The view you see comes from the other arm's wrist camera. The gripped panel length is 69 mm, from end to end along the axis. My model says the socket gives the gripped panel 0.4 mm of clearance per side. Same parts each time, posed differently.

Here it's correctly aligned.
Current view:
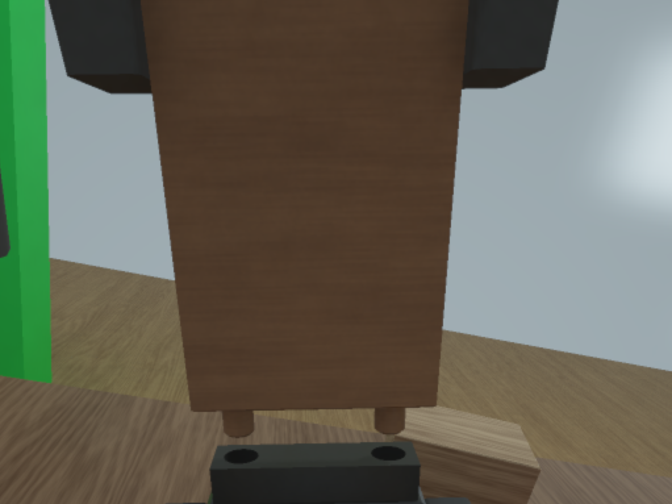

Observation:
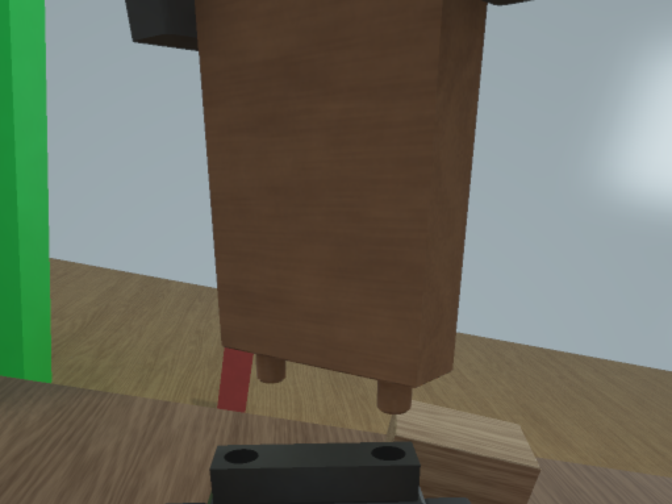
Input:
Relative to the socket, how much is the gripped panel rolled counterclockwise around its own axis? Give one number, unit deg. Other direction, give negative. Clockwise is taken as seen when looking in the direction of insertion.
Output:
-40
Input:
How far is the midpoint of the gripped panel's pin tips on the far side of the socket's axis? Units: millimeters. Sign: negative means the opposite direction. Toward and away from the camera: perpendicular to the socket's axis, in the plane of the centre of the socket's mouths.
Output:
0
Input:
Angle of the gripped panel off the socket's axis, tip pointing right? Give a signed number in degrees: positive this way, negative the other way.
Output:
-1
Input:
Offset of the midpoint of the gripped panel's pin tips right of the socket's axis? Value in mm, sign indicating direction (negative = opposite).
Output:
+3
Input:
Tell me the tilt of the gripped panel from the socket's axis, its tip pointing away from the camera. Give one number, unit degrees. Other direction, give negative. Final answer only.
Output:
-1
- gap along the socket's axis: 12 mm

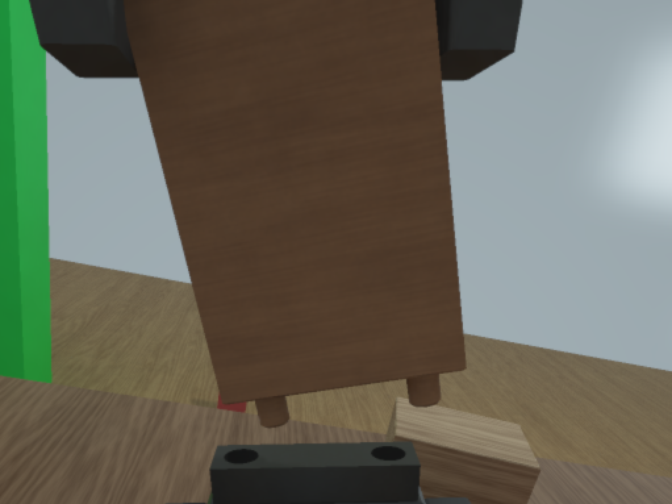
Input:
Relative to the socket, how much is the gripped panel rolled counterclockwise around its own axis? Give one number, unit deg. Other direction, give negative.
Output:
-8
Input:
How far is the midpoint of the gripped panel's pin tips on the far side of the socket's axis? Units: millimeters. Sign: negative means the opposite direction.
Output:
0
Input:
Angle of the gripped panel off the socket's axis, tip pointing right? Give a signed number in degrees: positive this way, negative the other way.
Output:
+10
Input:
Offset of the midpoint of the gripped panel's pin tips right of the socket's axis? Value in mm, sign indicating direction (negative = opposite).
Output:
+6
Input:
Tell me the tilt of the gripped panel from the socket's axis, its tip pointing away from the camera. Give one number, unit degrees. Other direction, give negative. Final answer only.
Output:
-4
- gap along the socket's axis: 8 mm

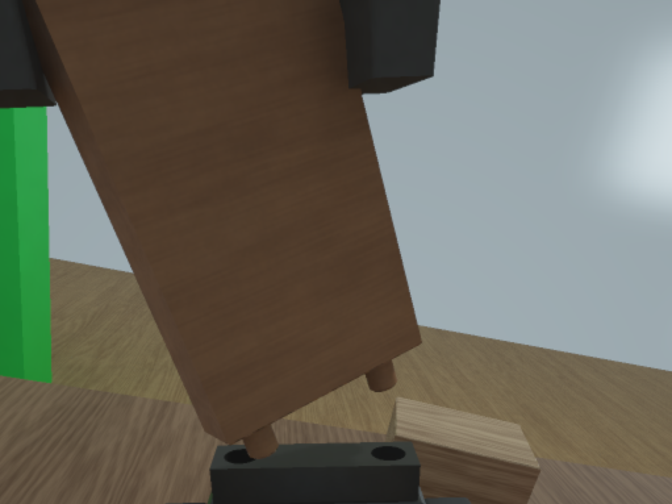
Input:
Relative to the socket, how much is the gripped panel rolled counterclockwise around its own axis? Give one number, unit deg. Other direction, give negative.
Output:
+31
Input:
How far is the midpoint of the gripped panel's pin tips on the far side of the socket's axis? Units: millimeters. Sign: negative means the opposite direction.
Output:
+3
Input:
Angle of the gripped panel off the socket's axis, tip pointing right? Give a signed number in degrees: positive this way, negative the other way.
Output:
+17
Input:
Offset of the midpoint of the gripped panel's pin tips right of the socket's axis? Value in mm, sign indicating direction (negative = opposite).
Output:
+2
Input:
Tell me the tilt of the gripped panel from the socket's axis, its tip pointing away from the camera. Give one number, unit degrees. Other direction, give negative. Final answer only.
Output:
0
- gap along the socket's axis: 6 mm

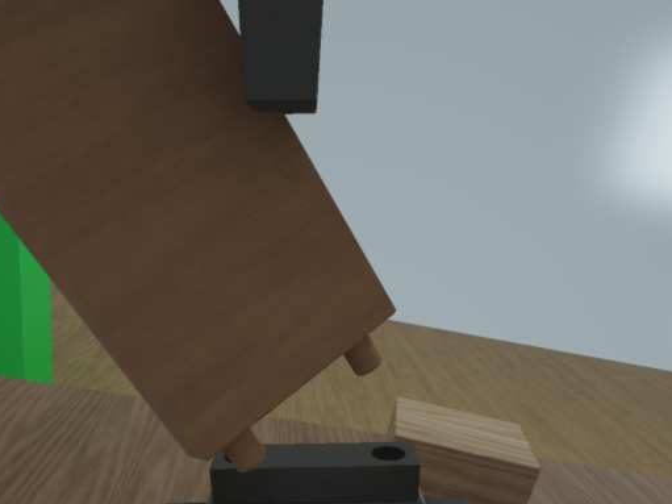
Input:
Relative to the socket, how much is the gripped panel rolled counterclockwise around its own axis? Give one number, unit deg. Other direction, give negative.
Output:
+31
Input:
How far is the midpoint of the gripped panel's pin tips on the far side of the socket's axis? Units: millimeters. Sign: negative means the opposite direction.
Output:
-4
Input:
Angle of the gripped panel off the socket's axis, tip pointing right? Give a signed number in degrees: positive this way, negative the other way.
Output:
+32
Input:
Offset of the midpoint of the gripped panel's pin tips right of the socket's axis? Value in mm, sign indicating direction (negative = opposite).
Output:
0
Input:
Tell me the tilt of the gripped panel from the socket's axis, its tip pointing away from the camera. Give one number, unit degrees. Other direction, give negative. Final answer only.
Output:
-5
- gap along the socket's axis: 9 mm

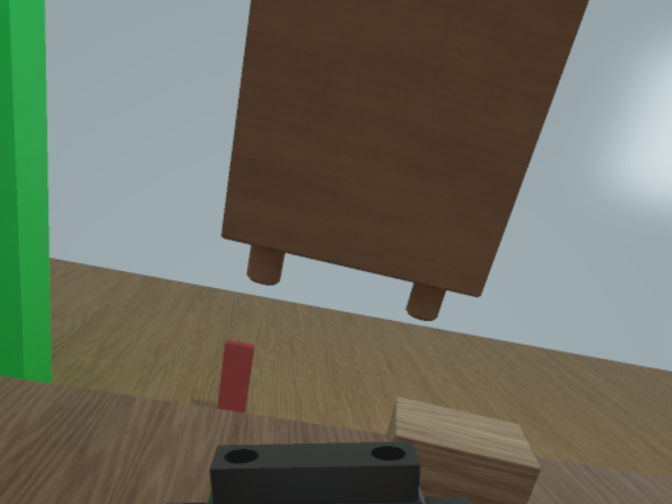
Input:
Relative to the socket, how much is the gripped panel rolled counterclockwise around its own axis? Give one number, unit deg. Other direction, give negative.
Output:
0
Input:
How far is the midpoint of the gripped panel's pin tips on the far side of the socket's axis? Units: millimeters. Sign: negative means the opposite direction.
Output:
+3
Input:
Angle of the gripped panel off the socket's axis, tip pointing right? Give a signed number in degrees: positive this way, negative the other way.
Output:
-14
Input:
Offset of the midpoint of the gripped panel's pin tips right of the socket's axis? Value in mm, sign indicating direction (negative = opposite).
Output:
+5
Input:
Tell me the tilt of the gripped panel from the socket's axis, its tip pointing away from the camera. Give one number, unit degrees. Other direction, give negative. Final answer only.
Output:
+5
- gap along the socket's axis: 27 mm

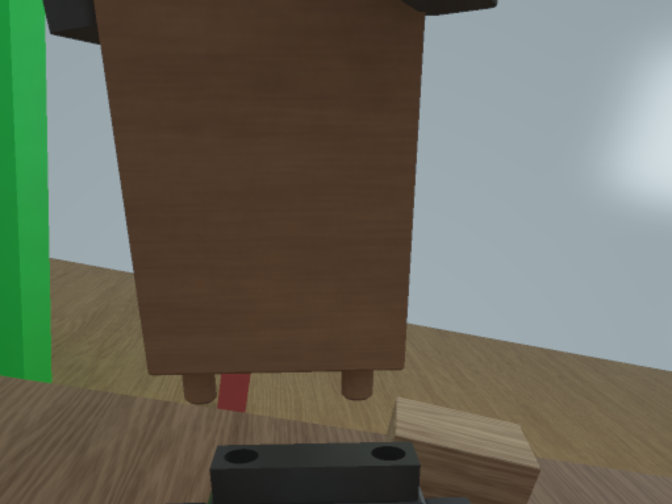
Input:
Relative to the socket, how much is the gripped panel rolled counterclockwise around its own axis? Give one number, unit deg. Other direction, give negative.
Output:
+2
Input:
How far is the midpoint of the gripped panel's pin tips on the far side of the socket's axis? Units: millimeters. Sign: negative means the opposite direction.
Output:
-1
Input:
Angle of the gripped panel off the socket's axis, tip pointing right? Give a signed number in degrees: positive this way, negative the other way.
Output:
0
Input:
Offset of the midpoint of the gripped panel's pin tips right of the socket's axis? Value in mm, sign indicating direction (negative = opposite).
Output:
-6
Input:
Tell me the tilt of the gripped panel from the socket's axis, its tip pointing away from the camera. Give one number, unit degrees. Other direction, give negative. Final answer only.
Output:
0
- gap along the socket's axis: 11 mm

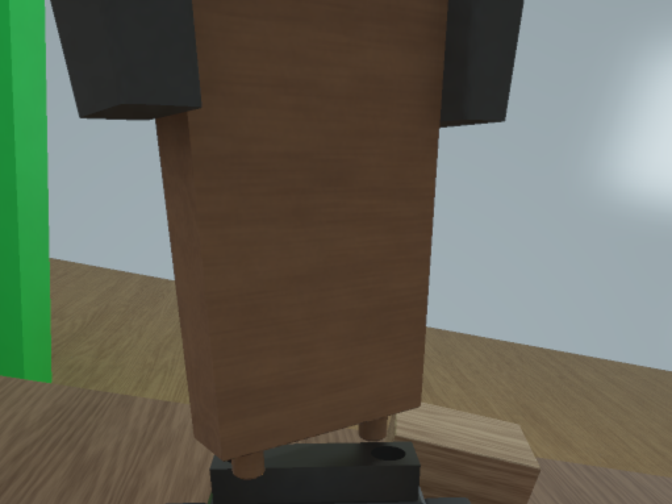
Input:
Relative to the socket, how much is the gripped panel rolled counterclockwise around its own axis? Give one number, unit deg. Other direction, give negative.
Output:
+33
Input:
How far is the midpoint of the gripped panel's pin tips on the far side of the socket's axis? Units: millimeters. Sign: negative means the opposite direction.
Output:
0
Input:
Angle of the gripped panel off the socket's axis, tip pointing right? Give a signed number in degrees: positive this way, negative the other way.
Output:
0
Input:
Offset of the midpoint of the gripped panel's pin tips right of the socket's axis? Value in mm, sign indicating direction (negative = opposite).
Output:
0
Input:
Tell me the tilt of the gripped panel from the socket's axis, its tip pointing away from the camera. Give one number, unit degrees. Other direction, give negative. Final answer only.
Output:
0
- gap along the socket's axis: 0 mm
